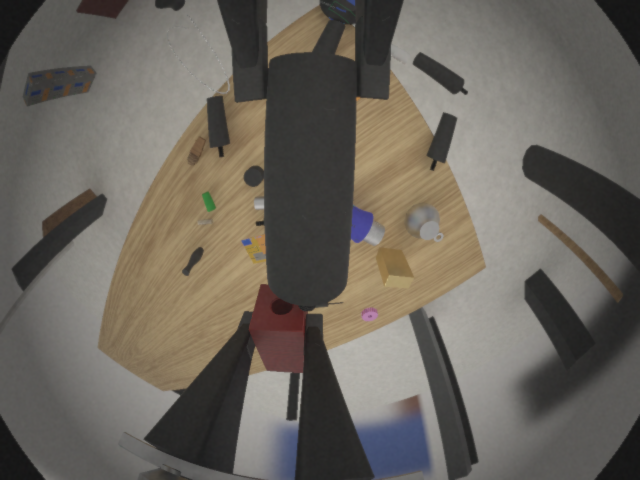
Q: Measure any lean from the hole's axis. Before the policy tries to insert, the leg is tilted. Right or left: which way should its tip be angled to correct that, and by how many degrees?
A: Right, 2 degrees
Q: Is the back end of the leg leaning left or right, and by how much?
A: Right, 2°
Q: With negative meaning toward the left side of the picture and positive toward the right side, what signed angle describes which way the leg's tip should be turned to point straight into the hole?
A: +2°
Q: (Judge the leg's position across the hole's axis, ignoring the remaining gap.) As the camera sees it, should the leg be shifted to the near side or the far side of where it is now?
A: the far side
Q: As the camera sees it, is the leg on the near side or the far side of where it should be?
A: the near side
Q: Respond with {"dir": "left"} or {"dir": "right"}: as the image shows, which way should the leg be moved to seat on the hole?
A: {"dir": "left"}
